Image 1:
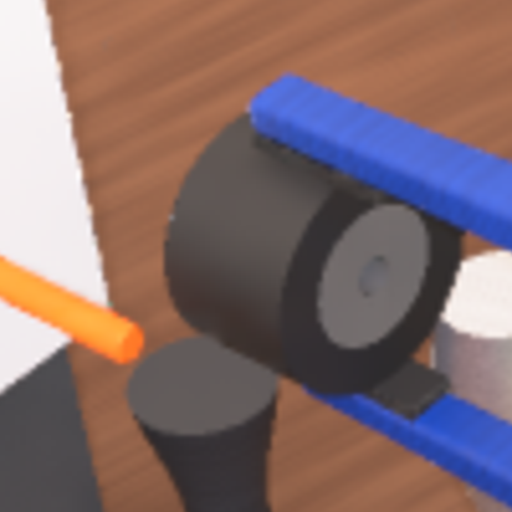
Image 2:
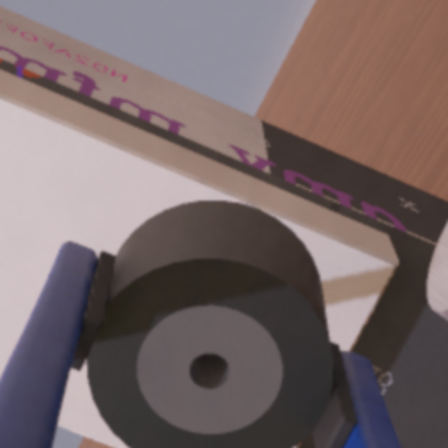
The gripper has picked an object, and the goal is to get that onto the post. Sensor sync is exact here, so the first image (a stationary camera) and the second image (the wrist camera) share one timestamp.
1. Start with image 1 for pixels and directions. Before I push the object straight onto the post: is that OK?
No. Tilt the object's rear end 2° away from the viewer, pivoting on its leading end. Shift the object 21.2 mm toward the bottom of the picture and 9.5 mm toward the viewer. Then guide it straight on.
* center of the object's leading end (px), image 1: (255, 217)
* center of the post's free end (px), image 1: (131, 345)
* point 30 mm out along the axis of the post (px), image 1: (307, 436)
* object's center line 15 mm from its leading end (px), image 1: (339, 259)
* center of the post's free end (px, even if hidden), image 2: (188, 430)
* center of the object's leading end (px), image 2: (214, 298)
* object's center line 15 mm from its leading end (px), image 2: (211, 348)
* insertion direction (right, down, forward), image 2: [-0.01, -0.31, 0.95]
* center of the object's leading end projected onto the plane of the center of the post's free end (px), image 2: (214, 296)
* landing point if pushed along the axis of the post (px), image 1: (250, 215)
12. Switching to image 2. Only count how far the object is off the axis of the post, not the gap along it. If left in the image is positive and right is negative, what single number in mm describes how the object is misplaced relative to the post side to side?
-3.7 mm
